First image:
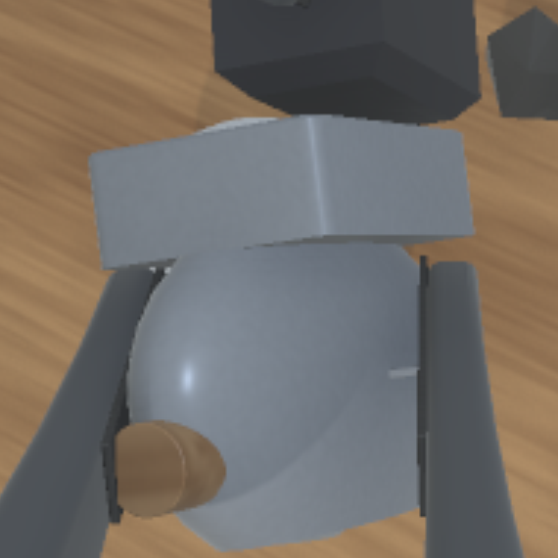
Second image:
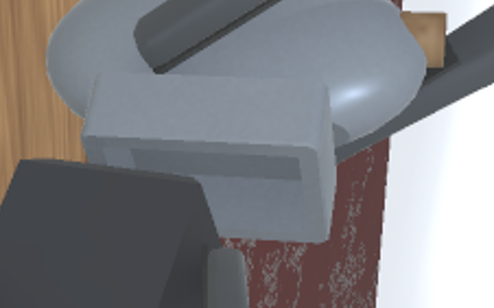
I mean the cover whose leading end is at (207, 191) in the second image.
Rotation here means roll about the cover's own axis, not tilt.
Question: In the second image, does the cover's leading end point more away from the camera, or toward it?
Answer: toward
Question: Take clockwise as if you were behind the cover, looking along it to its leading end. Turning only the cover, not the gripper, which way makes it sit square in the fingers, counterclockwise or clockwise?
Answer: clockwise
